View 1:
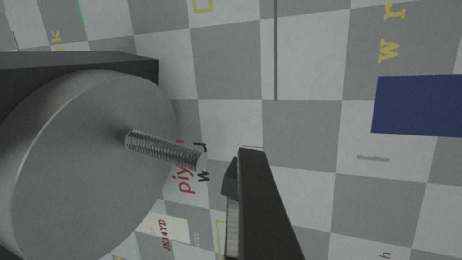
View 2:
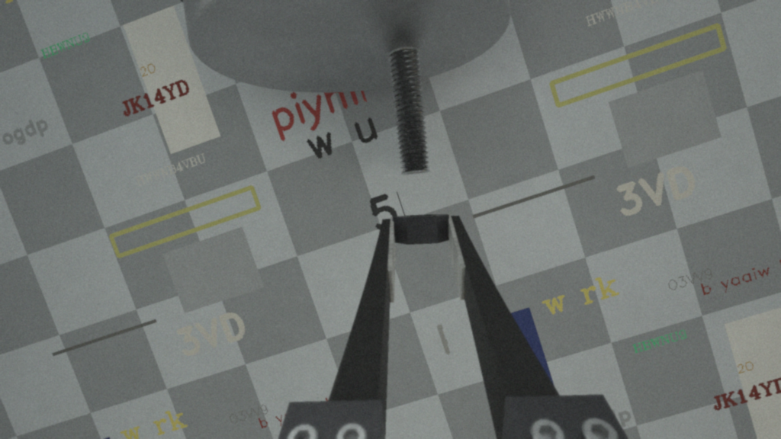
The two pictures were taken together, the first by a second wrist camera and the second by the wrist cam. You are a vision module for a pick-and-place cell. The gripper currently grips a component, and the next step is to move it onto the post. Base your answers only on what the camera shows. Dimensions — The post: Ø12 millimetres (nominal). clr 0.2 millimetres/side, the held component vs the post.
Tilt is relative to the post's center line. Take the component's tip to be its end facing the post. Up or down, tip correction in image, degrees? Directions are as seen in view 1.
Down 3.6°
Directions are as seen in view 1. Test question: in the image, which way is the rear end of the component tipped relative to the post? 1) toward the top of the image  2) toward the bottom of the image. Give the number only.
2
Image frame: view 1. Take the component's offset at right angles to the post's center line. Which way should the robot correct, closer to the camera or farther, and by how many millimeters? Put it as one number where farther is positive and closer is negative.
+2.2 mm
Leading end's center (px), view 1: [229, 174]
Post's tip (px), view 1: [202, 162]
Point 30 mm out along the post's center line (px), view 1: [256, 180]
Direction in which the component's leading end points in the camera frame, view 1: [-0.91, -0.32, 0.28]
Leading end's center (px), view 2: [420, 215]
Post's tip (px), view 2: [415, 173]
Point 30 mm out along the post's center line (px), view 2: [423, 248]
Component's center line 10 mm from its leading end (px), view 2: [421, 240]
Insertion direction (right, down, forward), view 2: [-0.10, -0.99, -0.07]
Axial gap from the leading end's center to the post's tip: 16.6 mm
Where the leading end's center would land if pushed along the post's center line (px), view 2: [416, 173]
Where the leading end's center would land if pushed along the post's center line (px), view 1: [200, 164]
